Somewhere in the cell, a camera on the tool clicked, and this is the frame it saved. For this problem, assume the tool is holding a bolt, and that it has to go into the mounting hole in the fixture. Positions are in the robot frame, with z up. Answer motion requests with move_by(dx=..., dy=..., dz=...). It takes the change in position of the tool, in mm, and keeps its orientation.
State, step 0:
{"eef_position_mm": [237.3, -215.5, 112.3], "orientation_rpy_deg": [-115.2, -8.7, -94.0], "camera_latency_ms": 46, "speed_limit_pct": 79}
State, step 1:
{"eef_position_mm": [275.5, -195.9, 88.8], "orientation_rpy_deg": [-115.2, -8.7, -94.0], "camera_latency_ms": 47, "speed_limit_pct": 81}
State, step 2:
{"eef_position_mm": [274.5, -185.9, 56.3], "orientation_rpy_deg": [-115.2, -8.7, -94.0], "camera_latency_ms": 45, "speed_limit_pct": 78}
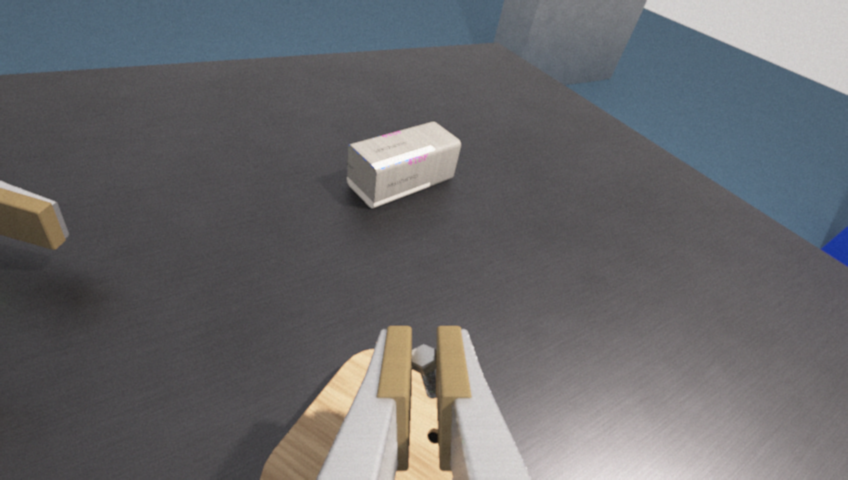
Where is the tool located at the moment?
[274.5, -185.9, 56.3]

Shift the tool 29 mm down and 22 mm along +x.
move_by(dx=22.0, dy=0.0, dz=-29.0)

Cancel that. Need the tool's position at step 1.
[275.5, -195.9, 88.8]
